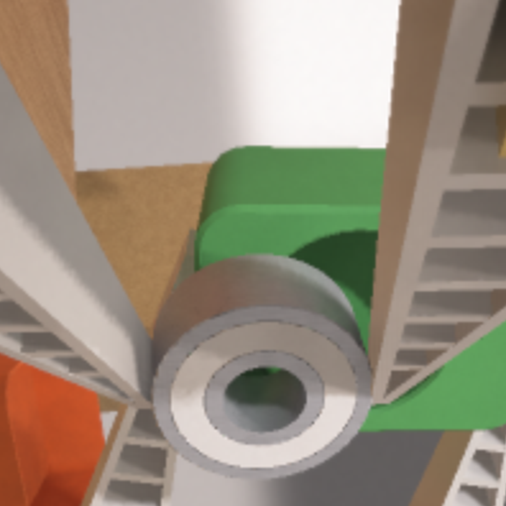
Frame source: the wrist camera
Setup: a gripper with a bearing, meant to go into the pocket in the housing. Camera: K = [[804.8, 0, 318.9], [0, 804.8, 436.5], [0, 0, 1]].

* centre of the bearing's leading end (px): (256, 346)
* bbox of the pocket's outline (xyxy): [254, 234, 454, 413]
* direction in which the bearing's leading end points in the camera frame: [-0.14, -0.66, 0.74]
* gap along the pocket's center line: 4 mm
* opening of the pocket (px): (354, 330)
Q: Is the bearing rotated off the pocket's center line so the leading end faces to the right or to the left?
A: left
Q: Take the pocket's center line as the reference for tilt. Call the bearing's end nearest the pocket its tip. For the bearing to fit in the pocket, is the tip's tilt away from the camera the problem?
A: No
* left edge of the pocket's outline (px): (254, 338)
